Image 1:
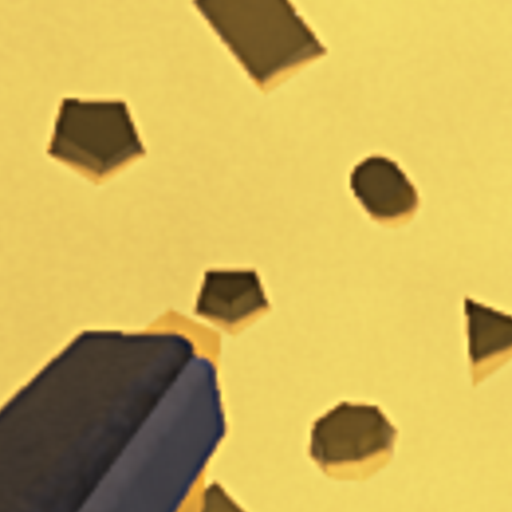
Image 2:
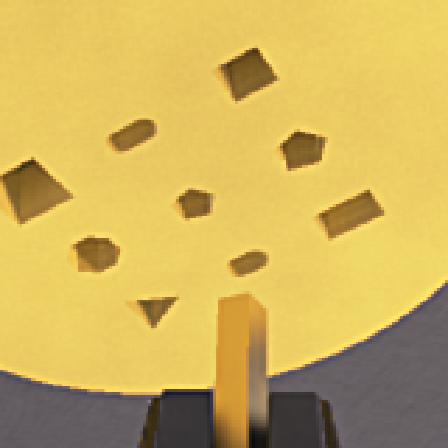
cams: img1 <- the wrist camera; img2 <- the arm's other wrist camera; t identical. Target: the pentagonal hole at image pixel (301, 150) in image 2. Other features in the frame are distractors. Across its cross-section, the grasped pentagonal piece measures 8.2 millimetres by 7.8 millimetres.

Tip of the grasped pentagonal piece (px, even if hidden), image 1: [178, 347]
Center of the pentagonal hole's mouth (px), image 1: [96, 139]
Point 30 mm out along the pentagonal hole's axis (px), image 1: [81, 195]
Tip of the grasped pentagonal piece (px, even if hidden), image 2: [240, 307]
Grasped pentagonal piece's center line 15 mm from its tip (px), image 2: [238, 379]
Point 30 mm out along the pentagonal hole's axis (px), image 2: [338, 280]
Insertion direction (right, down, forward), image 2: [-0.13, -0.72, 0.68]
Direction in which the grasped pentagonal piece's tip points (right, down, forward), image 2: [0.05, -0.66, 0.75]
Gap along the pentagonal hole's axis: 29 mm
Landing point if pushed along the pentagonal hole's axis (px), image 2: [215, 181]
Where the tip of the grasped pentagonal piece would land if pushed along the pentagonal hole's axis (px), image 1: [176, 272]
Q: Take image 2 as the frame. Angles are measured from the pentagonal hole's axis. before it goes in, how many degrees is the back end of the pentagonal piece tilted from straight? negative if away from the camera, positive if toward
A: +8°
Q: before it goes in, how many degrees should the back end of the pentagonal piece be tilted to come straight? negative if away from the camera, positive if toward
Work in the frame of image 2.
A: -8°
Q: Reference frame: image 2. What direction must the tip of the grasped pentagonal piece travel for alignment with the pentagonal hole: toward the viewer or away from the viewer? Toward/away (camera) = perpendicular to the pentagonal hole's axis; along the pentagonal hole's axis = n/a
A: Toward
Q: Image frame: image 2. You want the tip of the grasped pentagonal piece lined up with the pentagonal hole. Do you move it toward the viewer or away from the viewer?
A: Toward
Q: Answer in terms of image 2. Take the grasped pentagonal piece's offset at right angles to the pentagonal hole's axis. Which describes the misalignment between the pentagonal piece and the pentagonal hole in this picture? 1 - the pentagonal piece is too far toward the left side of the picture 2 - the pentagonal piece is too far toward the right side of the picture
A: 1
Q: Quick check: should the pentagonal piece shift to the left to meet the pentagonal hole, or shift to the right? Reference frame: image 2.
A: It should shift to the right.
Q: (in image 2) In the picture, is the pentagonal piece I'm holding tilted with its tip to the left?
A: No
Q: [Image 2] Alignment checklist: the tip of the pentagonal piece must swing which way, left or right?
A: left
